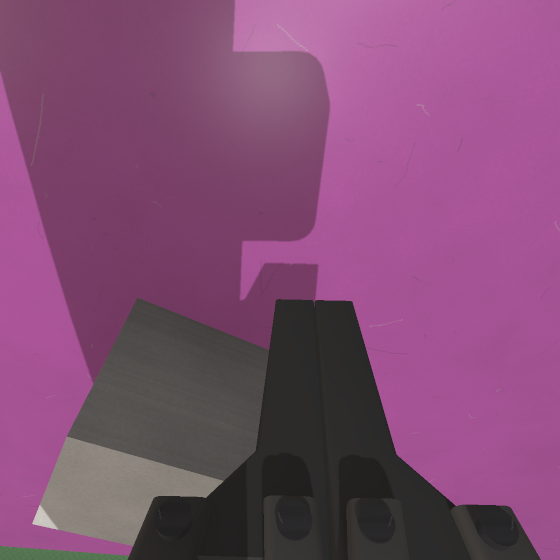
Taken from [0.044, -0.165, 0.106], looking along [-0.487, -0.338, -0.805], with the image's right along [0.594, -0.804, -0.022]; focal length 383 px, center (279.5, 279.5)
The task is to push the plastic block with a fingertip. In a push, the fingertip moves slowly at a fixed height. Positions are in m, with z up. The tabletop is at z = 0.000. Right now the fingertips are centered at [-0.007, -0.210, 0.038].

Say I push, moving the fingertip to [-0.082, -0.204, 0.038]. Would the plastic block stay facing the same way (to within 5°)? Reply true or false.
true

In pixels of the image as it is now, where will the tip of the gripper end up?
[156, 455]

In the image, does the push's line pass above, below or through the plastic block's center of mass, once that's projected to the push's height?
Through it
